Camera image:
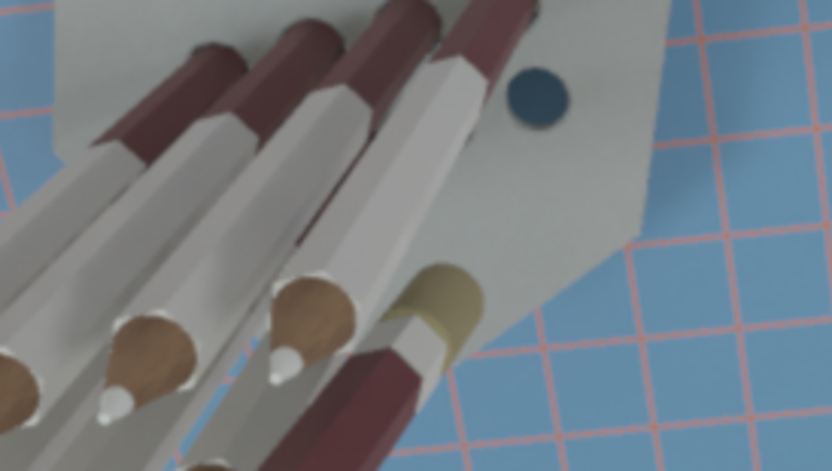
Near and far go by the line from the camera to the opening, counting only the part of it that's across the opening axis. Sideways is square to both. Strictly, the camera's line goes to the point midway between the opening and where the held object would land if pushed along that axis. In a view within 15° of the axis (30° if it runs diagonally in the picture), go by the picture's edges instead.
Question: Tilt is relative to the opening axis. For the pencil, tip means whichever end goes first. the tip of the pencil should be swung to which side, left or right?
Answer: left
